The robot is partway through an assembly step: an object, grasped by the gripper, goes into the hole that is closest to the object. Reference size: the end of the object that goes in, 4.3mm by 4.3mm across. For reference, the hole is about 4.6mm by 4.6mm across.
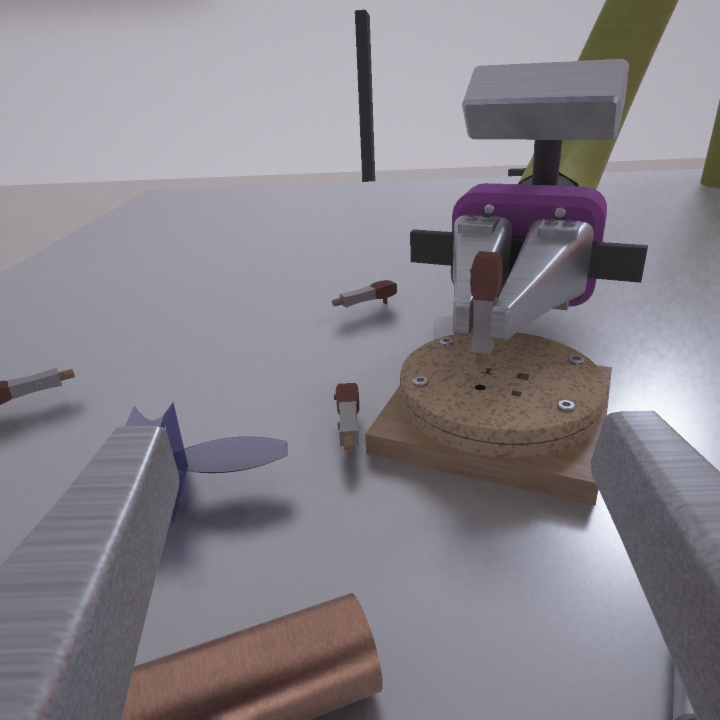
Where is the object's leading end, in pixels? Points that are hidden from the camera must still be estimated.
(481, 364)
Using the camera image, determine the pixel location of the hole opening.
(480, 387)
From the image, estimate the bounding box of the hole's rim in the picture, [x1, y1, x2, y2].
[474, 384, 486, 390]
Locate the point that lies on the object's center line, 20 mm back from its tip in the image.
(484, 319)
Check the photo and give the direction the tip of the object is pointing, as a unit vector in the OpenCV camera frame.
[0.05, 0.88, 0.47]
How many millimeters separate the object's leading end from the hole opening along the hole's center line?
11.1 mm
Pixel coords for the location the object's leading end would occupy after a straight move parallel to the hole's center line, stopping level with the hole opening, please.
(480, 387)
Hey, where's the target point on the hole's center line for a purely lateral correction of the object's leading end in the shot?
(481, 364)
